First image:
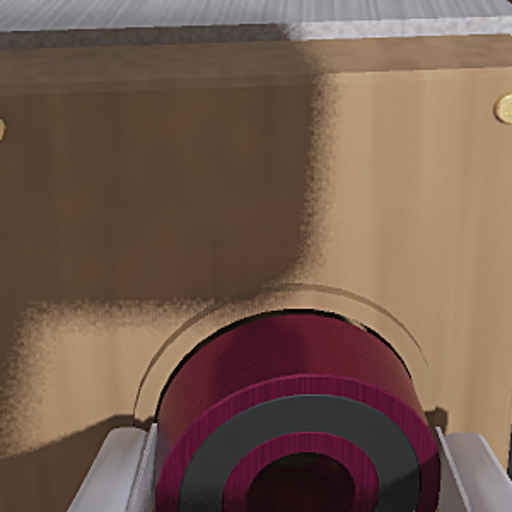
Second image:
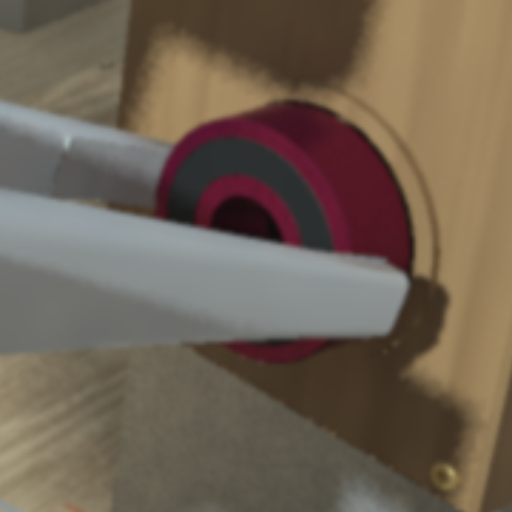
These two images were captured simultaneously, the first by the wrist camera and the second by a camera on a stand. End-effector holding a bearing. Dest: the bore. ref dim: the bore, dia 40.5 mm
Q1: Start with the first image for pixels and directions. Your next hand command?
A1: It's lined up and straight, so push it straight in.

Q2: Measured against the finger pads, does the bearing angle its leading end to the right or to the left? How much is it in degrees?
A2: Left, 7 deg
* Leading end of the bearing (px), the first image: [288, 428]
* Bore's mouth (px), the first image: [286, 423]
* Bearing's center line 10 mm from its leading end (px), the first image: [298, 481]
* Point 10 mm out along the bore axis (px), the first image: [296, 474]
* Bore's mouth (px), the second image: [306, 222]
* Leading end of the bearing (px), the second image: [302, 223]
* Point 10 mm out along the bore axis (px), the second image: [263, 236]
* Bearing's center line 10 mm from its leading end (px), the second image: [258, 237]
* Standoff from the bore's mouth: 1.2 mm
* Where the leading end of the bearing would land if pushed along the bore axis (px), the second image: [307, 222]
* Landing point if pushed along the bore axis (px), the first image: [287, 422]
